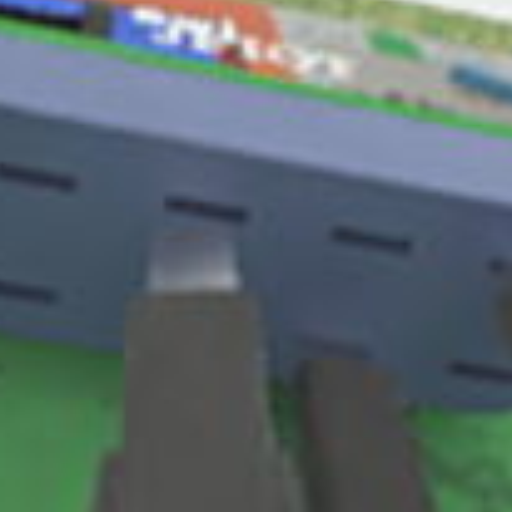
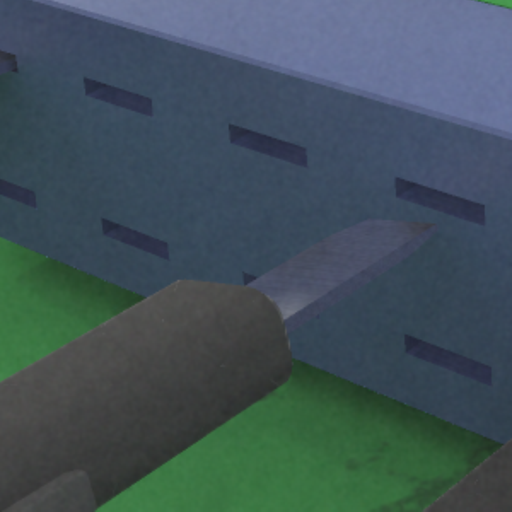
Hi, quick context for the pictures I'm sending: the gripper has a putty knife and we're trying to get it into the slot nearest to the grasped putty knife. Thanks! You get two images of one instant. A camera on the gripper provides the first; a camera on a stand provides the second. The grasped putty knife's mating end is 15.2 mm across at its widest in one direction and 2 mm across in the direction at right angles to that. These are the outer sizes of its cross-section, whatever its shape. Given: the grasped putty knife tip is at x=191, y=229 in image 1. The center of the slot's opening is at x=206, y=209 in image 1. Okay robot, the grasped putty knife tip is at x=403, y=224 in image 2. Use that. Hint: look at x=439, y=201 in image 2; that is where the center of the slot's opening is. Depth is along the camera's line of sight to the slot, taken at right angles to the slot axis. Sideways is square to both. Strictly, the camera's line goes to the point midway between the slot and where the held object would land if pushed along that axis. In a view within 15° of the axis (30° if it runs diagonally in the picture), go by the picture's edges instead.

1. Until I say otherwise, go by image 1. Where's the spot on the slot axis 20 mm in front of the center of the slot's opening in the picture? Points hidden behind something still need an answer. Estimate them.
x=208, y=258
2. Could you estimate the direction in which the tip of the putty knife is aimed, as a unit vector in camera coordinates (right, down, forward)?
[-0.02, -0.53, 0.85]
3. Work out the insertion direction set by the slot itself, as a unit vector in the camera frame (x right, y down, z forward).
[-0.02, -0.53, 0.85]
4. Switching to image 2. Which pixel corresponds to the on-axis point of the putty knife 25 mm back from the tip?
x=283, y=298
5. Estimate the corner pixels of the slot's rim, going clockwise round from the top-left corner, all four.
x=394, y=176, x=484, y=205, x=485, y=226, x=396, y=197
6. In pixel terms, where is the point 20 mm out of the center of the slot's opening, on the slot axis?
x=347, y=257
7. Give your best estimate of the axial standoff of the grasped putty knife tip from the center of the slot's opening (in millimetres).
5.3
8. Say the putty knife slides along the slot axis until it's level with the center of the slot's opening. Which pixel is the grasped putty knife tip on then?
x=426, y=210
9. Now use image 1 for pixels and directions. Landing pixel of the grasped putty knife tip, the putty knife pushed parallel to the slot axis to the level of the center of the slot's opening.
x=191, y=217
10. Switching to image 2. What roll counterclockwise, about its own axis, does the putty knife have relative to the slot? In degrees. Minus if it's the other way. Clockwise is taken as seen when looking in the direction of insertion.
13
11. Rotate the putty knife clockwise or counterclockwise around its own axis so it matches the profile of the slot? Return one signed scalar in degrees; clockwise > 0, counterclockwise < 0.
13
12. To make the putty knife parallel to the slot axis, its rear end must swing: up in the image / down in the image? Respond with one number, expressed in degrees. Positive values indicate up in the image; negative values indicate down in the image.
0
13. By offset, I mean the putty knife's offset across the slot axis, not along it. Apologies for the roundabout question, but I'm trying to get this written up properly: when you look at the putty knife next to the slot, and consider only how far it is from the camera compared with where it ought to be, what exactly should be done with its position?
Move it closer to the camera
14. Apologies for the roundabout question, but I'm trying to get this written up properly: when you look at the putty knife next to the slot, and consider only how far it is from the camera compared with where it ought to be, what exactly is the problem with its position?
It's too far from the camera
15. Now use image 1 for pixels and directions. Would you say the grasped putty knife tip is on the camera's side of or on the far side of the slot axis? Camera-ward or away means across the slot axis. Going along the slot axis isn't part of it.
far side
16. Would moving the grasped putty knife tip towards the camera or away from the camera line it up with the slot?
towards
